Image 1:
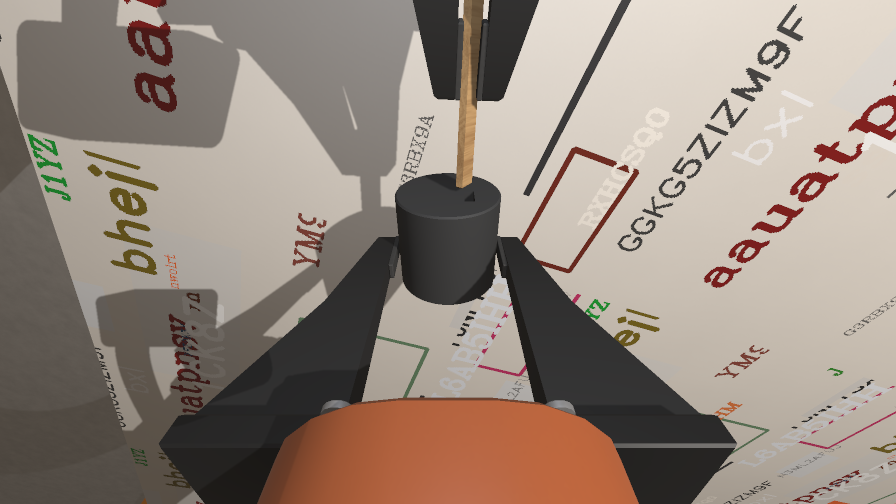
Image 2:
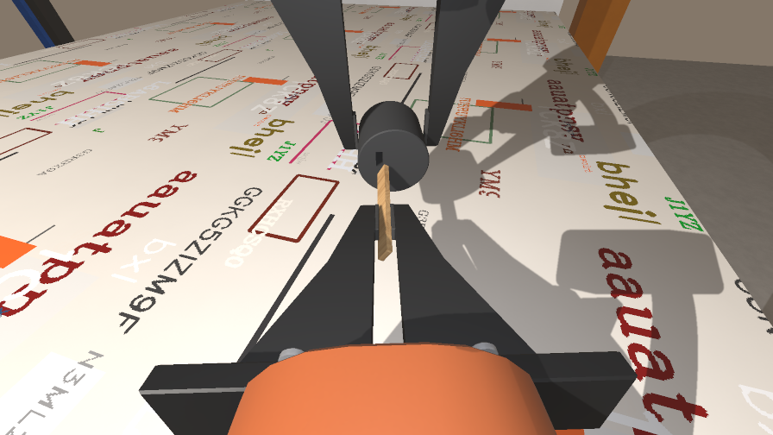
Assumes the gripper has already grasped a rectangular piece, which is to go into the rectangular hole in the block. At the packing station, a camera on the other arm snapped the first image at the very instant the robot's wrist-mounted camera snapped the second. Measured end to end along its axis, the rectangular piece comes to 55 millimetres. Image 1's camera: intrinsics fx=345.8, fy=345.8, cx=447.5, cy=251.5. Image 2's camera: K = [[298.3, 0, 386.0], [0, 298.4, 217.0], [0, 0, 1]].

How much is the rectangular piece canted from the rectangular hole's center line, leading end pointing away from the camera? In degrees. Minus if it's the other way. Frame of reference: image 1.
-5
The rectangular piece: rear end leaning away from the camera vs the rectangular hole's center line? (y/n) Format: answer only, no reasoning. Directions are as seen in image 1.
Yes
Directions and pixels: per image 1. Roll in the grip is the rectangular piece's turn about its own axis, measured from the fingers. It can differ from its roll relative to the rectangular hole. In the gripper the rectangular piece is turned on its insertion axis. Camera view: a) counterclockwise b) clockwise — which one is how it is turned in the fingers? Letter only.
b
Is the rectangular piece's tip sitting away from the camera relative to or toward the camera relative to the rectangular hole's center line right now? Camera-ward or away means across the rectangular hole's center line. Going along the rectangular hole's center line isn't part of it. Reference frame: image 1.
Away
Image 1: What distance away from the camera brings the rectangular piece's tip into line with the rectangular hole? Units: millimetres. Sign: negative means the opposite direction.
-5.3
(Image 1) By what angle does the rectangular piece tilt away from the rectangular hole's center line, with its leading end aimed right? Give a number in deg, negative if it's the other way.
-1
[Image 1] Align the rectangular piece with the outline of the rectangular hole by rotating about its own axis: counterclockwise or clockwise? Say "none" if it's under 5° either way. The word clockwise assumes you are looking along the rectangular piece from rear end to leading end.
Counterclockwise
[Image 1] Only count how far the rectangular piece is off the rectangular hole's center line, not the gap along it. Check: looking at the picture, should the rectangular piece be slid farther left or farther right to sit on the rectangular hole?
Farther right
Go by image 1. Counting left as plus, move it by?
-2.0 mm
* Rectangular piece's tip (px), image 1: (463, 185)
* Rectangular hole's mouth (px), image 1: (469, 196)
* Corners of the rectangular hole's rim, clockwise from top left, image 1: (463, 191), (473, 191), (475, 201), (464, 201)
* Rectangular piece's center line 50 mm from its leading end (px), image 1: (473, 14)
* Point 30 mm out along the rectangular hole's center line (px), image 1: (472, 102)
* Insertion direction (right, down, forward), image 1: [0.00, 0.83, 0.57]
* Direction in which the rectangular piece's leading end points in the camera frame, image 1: [-0.03, 0.87, 0.50]
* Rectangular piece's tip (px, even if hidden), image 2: (382, 169)
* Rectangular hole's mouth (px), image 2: (379, 159)
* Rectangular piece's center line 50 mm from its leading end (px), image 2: (384, 246)
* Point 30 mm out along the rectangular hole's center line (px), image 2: (381, 195)
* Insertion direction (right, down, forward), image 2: [-0.05, -0.67, 0.74]
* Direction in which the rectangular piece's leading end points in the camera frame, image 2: [-0.02, -0.73, 0.68]
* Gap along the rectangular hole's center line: 1.5 mm
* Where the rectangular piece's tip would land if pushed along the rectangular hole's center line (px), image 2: (382, 167)
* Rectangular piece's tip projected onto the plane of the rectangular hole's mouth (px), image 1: (463, 189)
